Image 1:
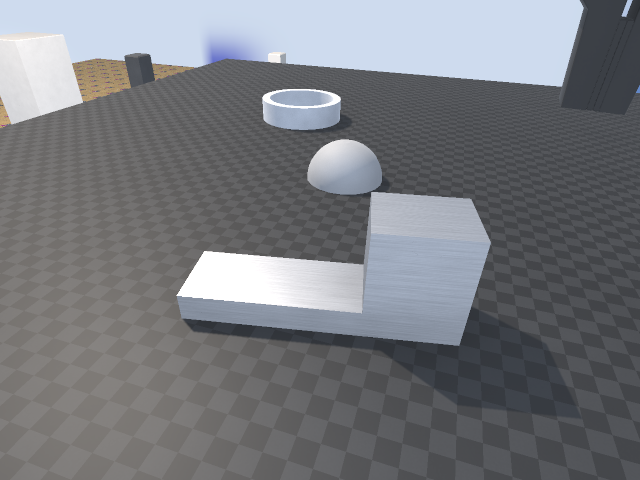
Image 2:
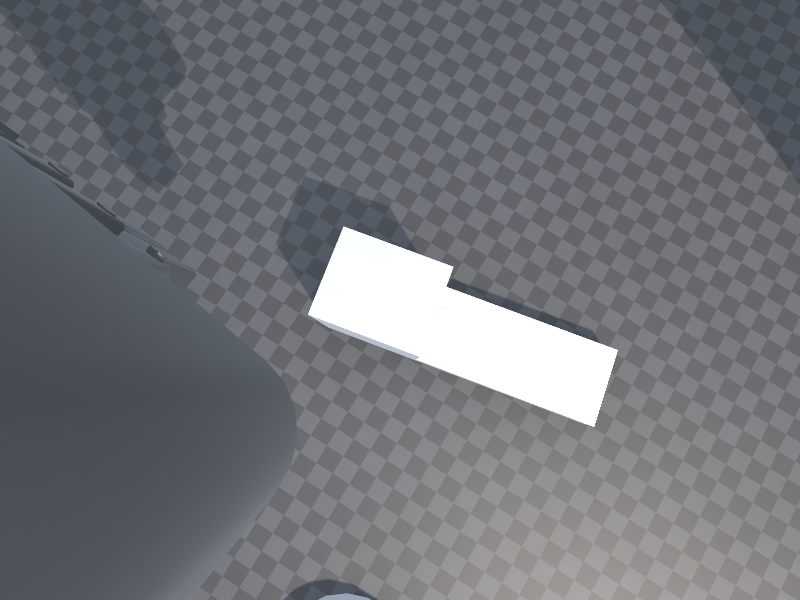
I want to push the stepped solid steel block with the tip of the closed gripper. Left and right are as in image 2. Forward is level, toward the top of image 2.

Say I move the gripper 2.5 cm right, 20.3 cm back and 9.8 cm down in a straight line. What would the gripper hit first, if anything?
The dome
